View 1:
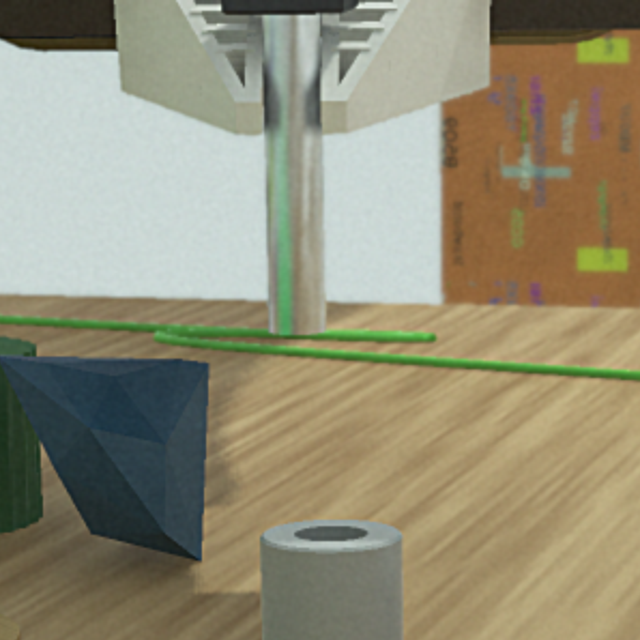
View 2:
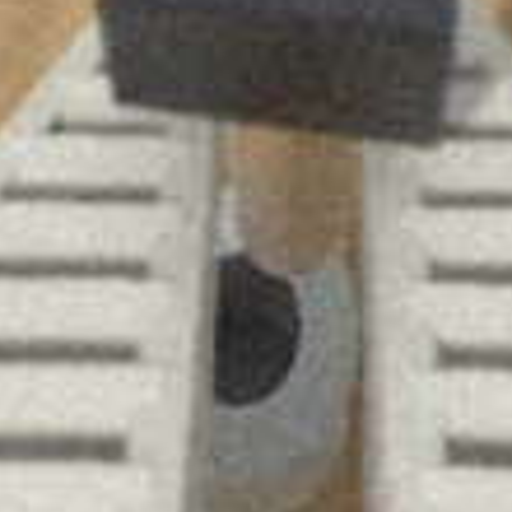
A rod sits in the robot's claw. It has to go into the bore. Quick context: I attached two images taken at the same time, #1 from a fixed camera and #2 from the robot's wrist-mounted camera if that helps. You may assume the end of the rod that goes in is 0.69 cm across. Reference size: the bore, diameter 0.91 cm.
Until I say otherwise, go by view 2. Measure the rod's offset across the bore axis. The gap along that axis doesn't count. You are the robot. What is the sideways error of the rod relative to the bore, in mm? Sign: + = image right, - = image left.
+3.6 mm
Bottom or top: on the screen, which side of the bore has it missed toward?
top
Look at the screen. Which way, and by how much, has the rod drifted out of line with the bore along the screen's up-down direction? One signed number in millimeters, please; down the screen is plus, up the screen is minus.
-1.0 mm
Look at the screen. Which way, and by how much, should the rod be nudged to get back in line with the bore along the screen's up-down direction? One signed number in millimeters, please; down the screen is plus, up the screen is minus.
+1.0 mm
